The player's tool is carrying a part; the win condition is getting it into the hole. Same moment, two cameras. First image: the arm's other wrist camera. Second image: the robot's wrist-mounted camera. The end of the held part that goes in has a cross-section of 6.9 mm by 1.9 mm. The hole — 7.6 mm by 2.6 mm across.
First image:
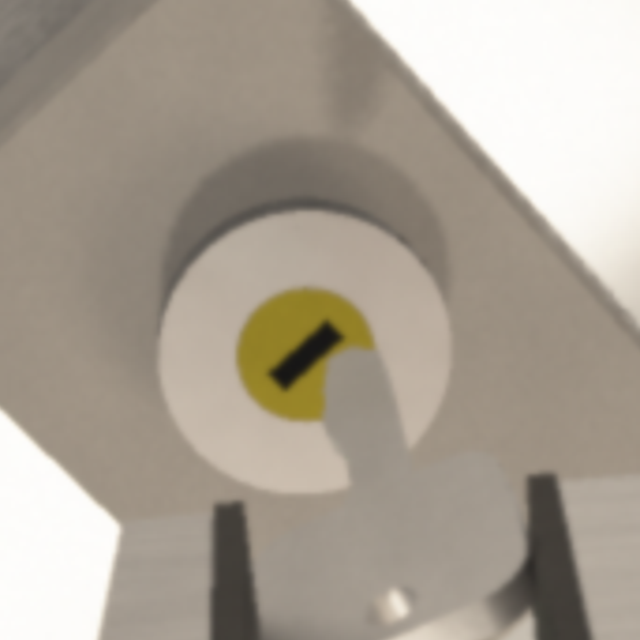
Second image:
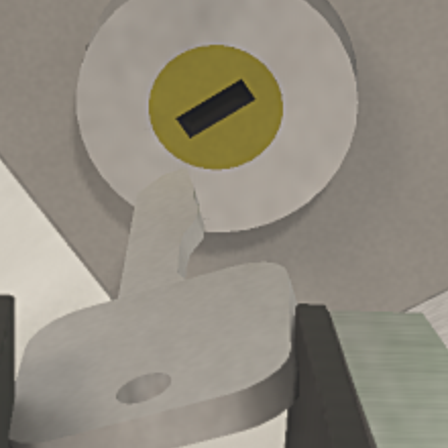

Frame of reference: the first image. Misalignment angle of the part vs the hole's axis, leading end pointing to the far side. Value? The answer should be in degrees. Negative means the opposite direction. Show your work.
Leading end at (344, 362)
30 mm back along its center line: (379, 529)
If it were straight, that would be at (385, 481)
The difference has a component of 44.8 px to the far side
At about 12.56 px/mm, that's 44.8 / 12.56 = 3.6 mm
Its tail end leans asin(3.6 / 30) = 7° that way, so its leading end points to the near side
=> -7

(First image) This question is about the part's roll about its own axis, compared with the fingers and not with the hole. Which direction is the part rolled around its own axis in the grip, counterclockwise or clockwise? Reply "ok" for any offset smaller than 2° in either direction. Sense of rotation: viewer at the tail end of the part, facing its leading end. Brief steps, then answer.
Across its leading end, its midline runs from (333, 367) to (355, 357)
Square in the fingers, that would run from (332, 363) to (356, 360)
So it's rolled about 20° counterclockwise
=> Counterclockwise

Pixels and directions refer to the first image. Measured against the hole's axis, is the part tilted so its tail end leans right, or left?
Left

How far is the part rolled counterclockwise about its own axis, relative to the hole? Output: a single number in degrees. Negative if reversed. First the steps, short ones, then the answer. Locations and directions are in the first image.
Across its leading end, its midline runs from (333, 367) to (355, 357)
Matched to the hole, that would run from (335, 369) to (353, 354)
So it's rolled about 16° clockwise
=> -16

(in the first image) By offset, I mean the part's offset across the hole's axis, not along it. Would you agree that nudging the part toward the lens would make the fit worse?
Yes

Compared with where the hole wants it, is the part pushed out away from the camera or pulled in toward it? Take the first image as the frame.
Pulled in
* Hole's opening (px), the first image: (306, 355)
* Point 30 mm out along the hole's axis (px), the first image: (338, 466)
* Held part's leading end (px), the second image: (178, 180)
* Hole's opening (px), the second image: (215, 108)
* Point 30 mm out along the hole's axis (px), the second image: (193, 270)
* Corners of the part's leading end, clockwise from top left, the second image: (164, 174), (185, 167), (192, 186), (170, 192)
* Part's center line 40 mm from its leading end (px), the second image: (153, 382)
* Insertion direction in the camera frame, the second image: [0.12, -0.61, 0.78]
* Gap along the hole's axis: 10.6 mm
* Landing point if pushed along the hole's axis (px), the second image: (186, 128)
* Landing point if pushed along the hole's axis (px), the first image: (332, 328)

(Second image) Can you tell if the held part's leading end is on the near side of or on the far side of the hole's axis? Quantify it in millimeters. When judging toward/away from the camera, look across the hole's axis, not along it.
Far side, 2.5 mm

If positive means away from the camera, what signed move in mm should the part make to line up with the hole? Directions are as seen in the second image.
-2.5 mm

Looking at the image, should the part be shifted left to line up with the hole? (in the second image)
No
